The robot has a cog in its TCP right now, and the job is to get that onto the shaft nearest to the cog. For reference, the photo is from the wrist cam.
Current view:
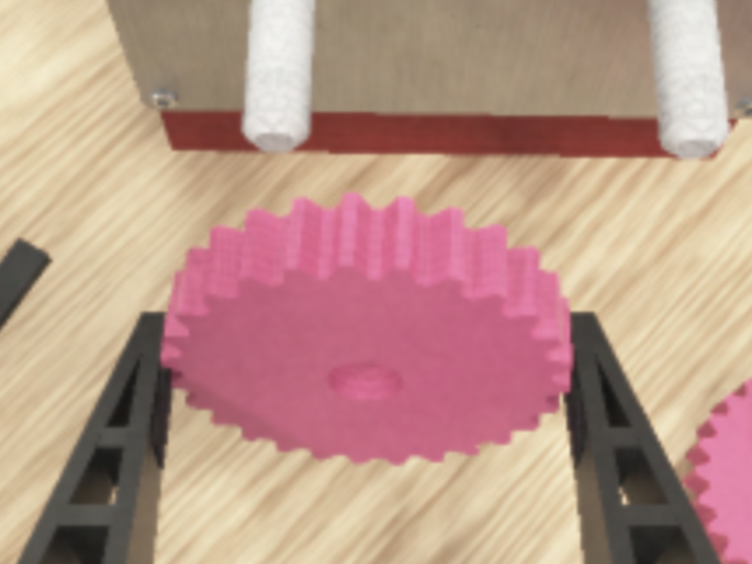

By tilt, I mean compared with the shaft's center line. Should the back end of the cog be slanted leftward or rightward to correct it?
It should be slanted rightward.
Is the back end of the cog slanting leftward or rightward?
It slants leftward.
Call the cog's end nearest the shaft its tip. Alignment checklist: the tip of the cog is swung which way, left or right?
right
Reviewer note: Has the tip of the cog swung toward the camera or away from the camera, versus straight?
The tip has swung 10° away from the camera.
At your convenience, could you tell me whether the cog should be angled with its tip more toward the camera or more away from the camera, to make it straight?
Toward
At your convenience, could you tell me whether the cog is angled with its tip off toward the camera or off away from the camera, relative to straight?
Away
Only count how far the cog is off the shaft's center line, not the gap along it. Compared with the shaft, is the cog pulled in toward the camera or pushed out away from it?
Pulled in
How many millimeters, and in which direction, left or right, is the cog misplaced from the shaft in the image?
14.4 mm, right
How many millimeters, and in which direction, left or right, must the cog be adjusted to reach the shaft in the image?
14.4 mm, left
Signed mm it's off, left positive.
-14.4 mm
